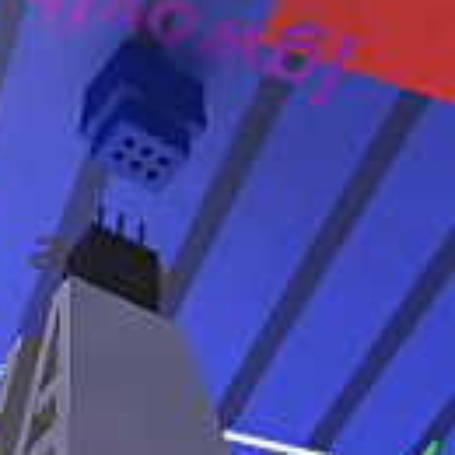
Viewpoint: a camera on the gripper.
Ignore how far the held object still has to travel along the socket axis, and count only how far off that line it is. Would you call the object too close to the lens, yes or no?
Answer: Yes
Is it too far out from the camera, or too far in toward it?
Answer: Too far in toward the camera, 2.2 mm.
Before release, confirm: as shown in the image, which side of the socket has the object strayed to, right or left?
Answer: Left
